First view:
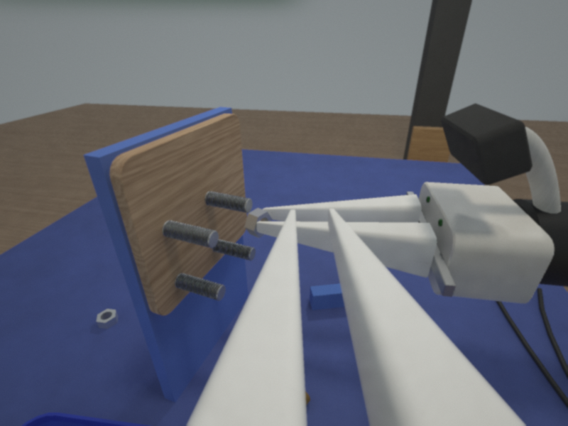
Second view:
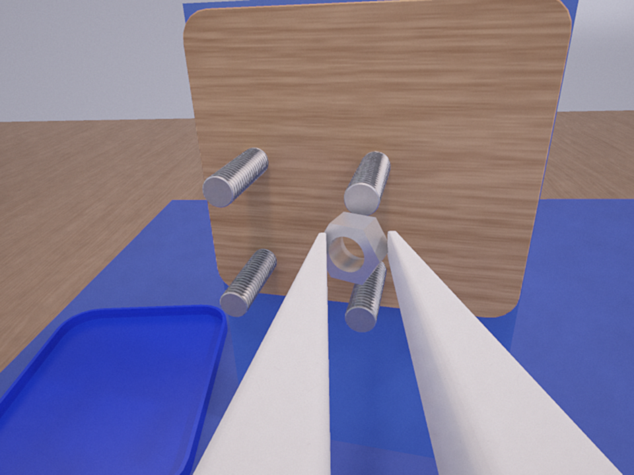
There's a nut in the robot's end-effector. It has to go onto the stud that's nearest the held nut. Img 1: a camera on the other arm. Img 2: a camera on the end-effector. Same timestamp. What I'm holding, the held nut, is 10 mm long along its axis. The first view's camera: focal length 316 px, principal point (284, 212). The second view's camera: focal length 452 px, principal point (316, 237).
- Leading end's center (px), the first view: (253, 220)
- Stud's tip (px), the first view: (249, 205)
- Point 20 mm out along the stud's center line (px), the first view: (272, 210)
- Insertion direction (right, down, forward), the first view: [-0.93, -0.18, 0.33]
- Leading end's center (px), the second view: (359, 241)
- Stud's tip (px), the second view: (361, 200)
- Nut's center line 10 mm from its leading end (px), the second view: (346, 254)
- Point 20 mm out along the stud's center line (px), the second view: (350, 226)
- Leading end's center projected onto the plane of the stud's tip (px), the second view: (361, 237)
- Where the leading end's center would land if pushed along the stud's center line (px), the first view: (250, 220)
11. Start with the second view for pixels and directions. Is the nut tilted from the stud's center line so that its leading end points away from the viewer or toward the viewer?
Toward
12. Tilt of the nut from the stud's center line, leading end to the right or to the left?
Right
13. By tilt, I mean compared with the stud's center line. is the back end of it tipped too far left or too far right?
left
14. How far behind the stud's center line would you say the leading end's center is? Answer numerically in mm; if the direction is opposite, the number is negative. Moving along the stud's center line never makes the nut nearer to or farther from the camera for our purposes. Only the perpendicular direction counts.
12.5
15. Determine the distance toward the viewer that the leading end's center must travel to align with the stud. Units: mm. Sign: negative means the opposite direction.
12.5
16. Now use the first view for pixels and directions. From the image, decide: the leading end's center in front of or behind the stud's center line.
Behind
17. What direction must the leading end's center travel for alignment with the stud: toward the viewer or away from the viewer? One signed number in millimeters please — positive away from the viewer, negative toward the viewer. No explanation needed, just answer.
-7.1
